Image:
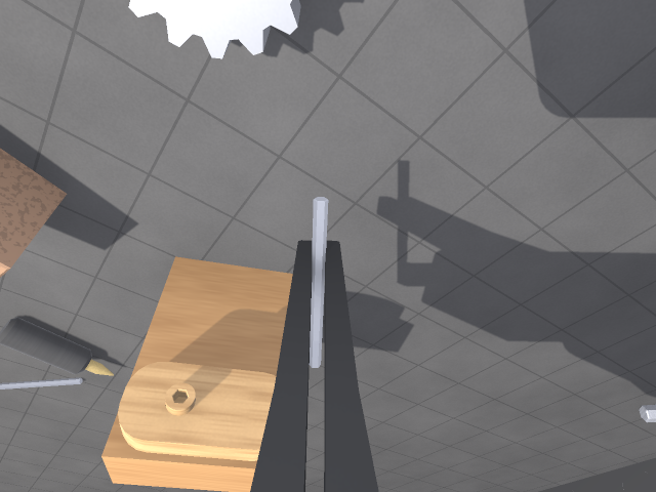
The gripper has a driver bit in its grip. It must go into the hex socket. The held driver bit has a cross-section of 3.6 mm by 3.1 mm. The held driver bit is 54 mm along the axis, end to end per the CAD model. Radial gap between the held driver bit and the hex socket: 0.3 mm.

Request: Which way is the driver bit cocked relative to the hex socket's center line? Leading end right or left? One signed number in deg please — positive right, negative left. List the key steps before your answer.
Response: Leading end at (314, 364)
50 mm back along its center line: (320, 213)
If it were straight, that would be at (358, 246)
The difference has a component of 36.5 px left
At about 4.27 px/mm, that's 36.5 / 4.27 = 8.5 mm
Its tail end leans asin(8.5 / 50) = 10° that way, so its leading end points right
So: 10
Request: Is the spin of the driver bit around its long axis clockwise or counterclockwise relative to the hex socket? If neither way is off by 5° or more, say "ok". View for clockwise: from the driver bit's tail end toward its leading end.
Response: ok
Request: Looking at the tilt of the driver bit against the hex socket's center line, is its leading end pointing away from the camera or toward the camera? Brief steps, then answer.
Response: If it were straight, the driver bit would be seen about 32° from end-on
It's seen about 45° from end-on
Its tail end leans 45 - 32 = 13° away from the camera, so its leading end points toward the camera
So: toward
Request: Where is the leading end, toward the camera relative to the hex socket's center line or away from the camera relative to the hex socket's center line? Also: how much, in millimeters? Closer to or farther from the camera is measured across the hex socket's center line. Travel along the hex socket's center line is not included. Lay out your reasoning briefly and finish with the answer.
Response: Leading end at (314, 364), hex socket at (180, 396)
Gap along the axis ≈ 7.0 mm
Pushed straight in, it lands at (310, 376)
Its miss has a component of 36.5 px away from the camera
Scale that way ≈ 3.13 px/mm
Offset = 36.5 / 3.13 = 11.7 mm
So: away, 11.7 mm
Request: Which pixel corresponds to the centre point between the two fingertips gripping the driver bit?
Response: (318, 248)
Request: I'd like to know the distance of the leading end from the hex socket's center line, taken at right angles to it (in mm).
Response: 38.8 mm
